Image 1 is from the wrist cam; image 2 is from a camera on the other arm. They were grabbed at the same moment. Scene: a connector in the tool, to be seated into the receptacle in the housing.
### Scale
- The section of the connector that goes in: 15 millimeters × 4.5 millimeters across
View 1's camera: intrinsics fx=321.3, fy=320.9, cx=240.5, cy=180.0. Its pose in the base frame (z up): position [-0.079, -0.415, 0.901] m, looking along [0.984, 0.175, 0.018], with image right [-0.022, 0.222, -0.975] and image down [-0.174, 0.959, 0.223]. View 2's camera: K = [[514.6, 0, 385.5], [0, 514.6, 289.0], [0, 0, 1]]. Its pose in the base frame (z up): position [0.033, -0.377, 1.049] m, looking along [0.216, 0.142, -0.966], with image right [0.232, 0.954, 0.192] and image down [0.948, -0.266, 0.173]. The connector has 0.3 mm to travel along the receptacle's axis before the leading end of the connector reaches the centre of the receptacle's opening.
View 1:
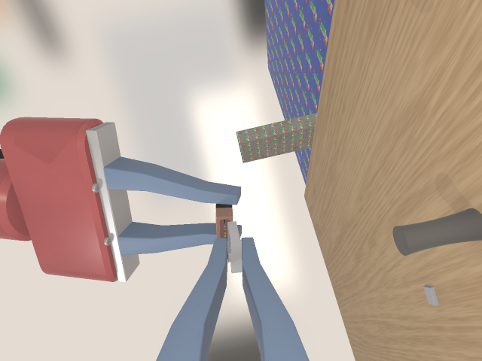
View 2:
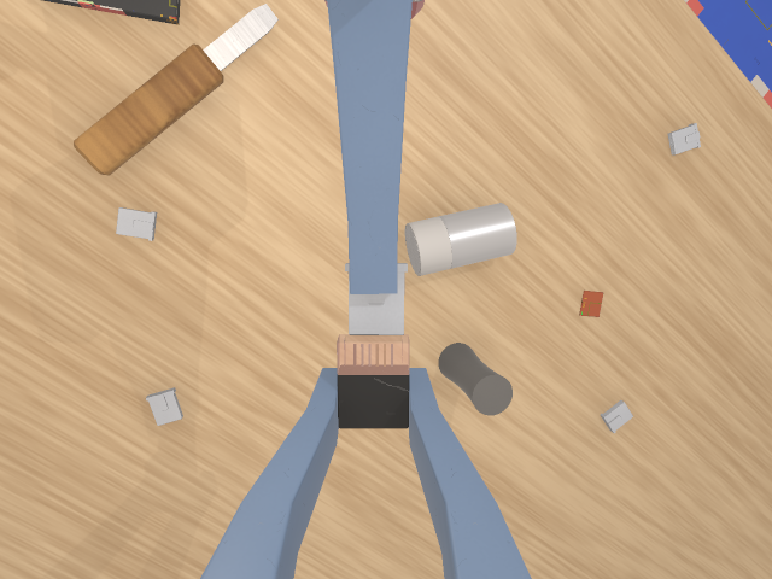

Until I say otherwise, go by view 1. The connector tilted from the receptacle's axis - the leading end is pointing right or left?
left
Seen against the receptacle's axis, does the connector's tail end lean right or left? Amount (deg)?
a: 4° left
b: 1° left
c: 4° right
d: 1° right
c
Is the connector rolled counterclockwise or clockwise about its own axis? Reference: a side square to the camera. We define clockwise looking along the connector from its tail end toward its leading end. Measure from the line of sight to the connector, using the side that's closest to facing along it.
clockwise
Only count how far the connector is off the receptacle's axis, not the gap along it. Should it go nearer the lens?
Yes
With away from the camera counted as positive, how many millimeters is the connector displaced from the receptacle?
0.8 mm
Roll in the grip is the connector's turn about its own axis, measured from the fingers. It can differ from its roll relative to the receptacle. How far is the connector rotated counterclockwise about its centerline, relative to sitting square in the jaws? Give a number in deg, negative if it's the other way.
0
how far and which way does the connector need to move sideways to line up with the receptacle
3.5 mm left
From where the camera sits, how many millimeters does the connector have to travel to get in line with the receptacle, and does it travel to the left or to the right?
3.5 mm, to the left
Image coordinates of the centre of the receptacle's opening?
(225,232)
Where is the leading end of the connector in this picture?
(232,234)
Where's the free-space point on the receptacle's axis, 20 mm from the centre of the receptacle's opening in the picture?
(225,257)
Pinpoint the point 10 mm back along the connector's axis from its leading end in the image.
(234,245)
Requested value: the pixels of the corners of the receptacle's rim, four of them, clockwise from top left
(219,219), (229,219), (230,245), (220,246)
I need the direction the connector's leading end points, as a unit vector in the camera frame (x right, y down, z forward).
[-0.13, -0.40, 0.91]
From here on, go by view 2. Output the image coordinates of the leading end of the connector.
(376,333)
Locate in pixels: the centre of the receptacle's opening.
(373,338)
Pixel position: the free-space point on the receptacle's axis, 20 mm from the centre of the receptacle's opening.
(373,264)
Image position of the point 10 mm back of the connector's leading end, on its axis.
(376,297)
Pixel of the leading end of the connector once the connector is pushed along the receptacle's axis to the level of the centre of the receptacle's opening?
(376,334)
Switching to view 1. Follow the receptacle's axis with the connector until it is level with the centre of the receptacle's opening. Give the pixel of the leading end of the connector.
(232,233)
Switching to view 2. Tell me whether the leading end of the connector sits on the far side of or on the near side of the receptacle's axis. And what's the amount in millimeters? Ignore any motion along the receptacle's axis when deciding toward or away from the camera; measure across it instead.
3.5 mm to the far side
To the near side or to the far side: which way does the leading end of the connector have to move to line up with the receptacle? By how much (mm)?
3.5 mm to the near side
